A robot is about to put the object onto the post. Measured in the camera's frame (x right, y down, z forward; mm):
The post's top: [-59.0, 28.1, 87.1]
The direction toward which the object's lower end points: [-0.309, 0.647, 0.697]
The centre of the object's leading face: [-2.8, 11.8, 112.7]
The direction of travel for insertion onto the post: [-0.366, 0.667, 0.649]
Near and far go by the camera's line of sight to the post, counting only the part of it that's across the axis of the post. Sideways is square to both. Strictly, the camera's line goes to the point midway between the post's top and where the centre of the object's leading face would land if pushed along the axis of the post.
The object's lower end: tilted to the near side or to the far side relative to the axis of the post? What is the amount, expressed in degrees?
Far side, 3 degrees
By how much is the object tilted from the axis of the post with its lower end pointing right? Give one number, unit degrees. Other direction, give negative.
3
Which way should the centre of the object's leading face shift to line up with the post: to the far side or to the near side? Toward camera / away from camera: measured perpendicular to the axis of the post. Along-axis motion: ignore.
Near side
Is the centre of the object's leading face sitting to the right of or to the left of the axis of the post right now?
Right
